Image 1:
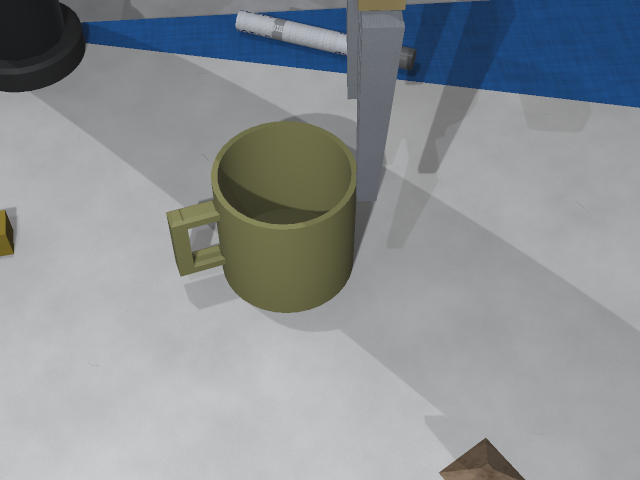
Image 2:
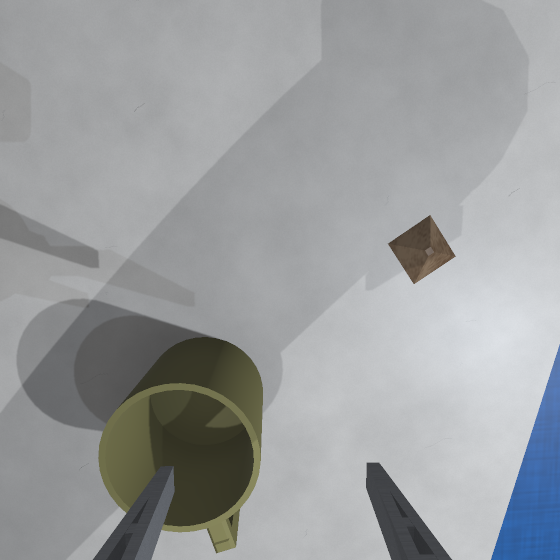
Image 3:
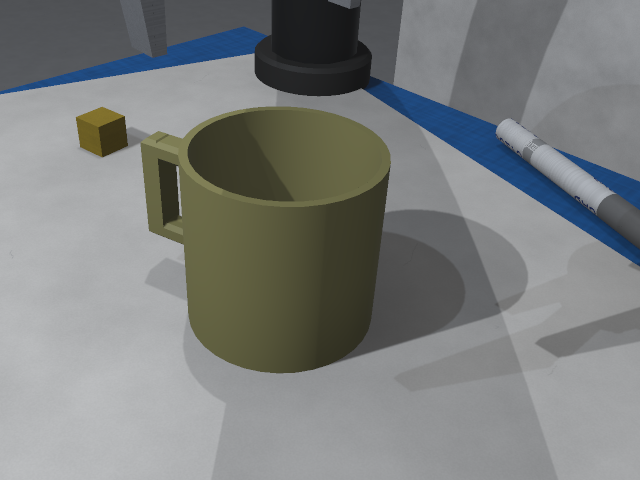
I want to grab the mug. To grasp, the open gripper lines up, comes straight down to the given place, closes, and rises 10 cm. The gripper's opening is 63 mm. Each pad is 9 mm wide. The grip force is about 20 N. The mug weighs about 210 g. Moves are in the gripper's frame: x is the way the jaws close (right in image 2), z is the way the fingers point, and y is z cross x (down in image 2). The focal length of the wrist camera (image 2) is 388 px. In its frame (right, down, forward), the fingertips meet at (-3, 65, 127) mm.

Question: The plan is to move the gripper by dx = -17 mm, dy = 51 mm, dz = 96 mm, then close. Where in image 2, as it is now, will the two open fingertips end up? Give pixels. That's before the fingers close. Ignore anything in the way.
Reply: (188, 453) and (295, 452)

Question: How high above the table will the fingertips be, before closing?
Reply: 53 mm

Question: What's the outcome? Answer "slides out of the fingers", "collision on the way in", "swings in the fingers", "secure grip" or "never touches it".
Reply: secure grip

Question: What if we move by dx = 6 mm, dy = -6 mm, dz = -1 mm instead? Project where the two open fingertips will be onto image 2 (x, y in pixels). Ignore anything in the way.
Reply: (192, 462) and (386, 458)

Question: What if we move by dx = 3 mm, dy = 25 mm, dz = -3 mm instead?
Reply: (185, 555) and (376, 551)

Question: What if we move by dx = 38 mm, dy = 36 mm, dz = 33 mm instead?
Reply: (285, 504) and (432, 501)

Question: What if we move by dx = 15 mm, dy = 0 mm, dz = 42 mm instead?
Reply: (232, 414) and (375, 412)

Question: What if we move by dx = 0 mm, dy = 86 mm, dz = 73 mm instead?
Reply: (213, 536) and (328, 533)

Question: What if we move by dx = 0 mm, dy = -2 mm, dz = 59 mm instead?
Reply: (203, 394) and (335, 392)

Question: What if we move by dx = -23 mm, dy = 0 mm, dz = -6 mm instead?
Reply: (94, 493) and (299, 489)

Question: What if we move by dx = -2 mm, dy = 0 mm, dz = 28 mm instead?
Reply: (184, 433) and (342, 430)
